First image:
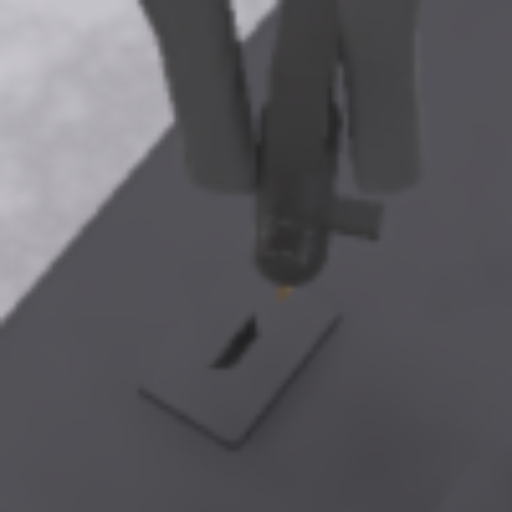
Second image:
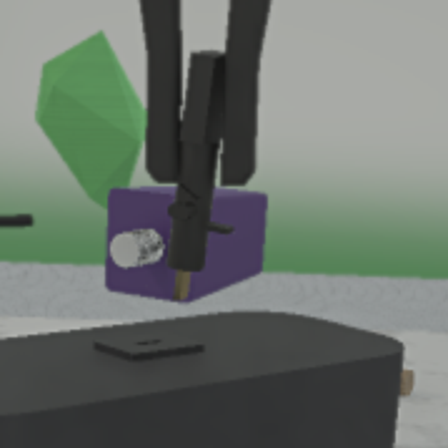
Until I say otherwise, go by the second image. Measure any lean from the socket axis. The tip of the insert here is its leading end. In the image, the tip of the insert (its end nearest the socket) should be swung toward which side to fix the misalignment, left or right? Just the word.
right
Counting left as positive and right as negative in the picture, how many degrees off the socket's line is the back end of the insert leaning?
-4.0°
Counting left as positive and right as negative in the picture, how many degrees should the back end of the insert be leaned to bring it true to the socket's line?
4.0°
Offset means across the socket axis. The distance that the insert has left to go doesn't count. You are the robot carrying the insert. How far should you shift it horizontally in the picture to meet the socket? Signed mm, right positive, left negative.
-5 mm
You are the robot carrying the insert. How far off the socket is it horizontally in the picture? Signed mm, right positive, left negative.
+5 mm
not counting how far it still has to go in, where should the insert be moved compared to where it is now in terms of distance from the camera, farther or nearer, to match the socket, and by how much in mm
nearer, 1 mm
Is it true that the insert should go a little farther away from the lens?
No
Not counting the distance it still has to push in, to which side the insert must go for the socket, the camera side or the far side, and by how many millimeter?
To the camera side, 1 mm.
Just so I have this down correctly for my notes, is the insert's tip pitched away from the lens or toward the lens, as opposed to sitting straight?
Away
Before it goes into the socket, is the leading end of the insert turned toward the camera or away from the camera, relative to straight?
away
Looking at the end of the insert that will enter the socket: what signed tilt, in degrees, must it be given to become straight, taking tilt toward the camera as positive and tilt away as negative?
4.7°
